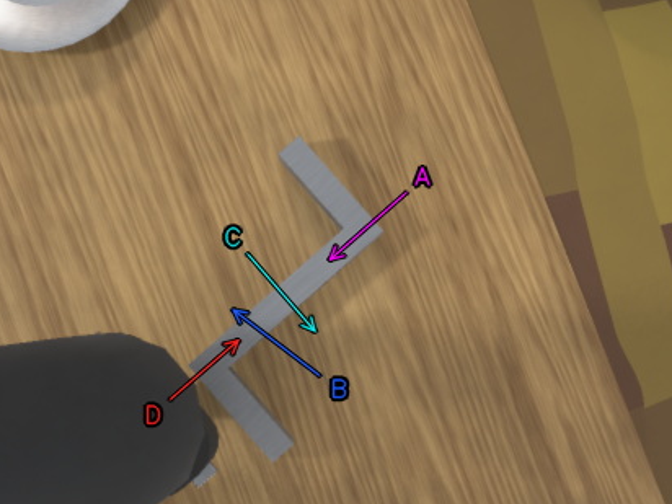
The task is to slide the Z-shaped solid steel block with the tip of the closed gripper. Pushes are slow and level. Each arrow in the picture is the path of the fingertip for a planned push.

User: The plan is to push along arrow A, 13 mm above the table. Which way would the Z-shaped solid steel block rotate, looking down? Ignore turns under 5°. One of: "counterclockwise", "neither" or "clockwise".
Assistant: neither
